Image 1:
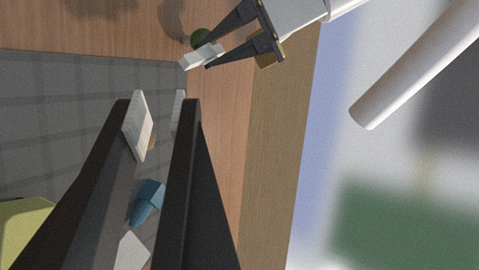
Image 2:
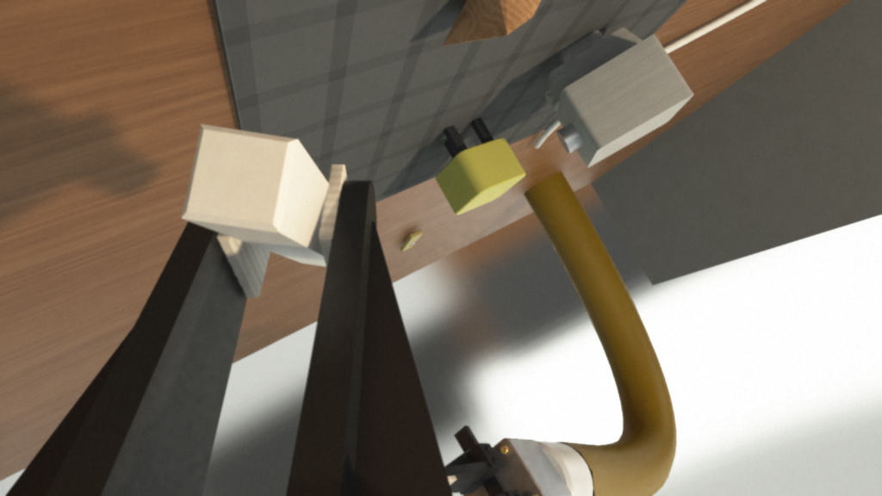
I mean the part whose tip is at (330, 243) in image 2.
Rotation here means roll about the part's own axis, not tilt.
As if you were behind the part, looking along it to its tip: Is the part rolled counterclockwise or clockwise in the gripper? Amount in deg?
9 degrees clockwise

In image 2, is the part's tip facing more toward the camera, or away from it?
away
